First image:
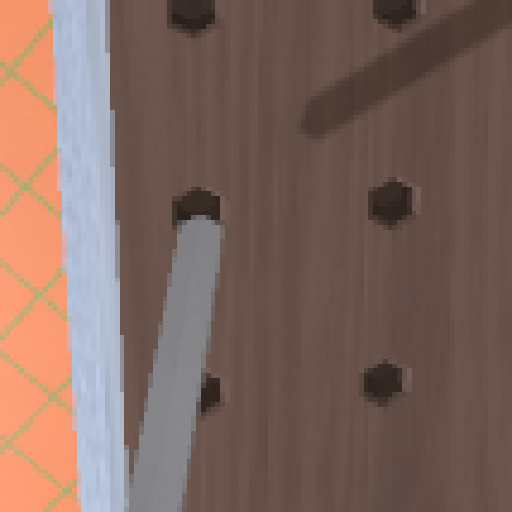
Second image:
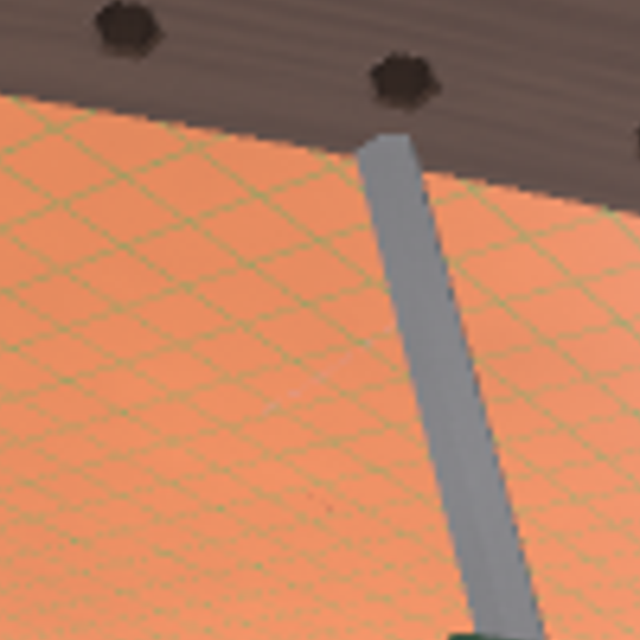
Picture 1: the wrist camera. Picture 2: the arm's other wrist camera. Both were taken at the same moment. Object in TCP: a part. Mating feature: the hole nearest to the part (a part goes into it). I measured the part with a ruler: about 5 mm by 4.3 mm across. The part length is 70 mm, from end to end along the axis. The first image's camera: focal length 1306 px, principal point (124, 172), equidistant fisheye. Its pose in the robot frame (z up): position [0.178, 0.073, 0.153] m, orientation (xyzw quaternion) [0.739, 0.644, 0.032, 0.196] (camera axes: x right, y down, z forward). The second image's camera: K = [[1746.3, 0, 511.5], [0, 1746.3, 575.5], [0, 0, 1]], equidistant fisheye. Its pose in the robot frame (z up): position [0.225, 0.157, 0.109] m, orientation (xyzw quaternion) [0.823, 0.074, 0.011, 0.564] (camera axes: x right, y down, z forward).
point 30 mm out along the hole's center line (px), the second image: (381, 368)
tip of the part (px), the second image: (384, 149)
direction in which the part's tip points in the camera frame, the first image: [0.15, -0.61, 0.78]
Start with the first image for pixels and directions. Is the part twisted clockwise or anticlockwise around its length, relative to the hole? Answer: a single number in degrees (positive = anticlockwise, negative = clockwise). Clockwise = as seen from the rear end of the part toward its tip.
-1.6
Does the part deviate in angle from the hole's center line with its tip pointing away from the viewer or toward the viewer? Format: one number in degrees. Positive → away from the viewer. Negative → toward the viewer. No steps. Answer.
-16.2
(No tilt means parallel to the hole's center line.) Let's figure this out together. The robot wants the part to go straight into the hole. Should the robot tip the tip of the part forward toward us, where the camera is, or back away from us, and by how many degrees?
Back away from us, 16.2 degrees.
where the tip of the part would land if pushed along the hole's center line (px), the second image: (389, 82)
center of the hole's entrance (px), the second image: (401, 81)
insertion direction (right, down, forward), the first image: [-0.02, -0.33, 0.94]
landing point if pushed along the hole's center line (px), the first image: (196, 204)
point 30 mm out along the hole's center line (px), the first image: (226, 338)
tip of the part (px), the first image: (202, 232)
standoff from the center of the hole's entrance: 7.9 mm
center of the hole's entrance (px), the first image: (199, 212)
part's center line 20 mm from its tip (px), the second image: (444, 380)
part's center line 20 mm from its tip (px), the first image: (177, 375)
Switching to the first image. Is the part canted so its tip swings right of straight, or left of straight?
Right
